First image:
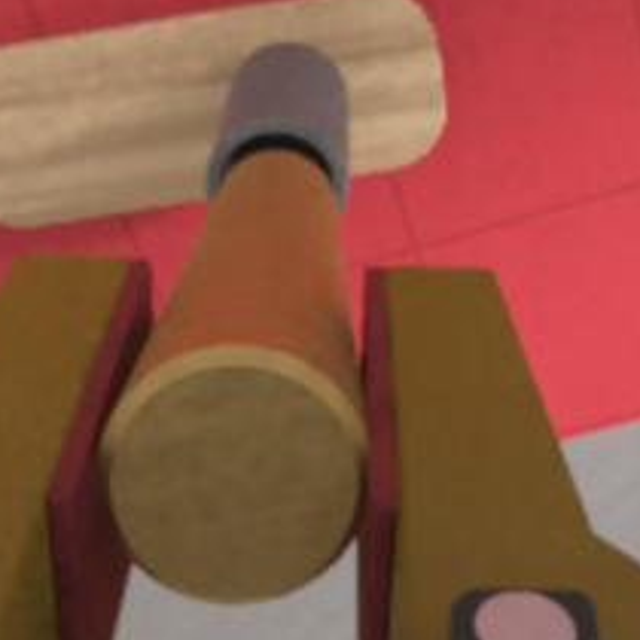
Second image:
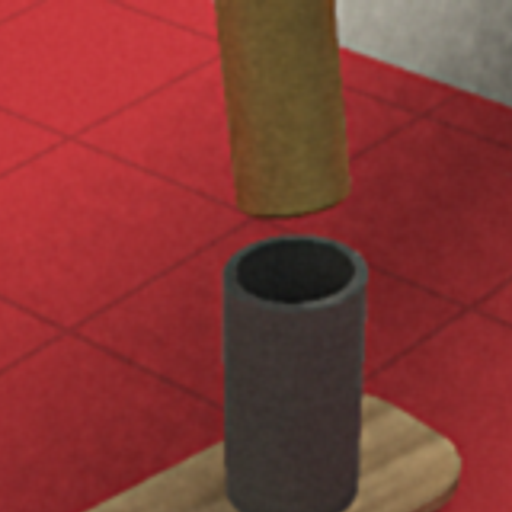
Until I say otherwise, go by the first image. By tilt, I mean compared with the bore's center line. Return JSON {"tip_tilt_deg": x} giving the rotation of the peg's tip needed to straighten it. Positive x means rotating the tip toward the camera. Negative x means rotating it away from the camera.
{"tip_tilt_deg": 15}
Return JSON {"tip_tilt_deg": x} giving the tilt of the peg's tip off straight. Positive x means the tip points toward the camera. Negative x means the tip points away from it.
{"tip_tilt_deg": -15}
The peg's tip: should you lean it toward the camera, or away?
toward
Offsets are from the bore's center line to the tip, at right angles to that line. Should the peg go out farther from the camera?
Yes
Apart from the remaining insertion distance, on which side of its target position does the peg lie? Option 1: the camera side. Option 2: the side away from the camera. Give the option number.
1
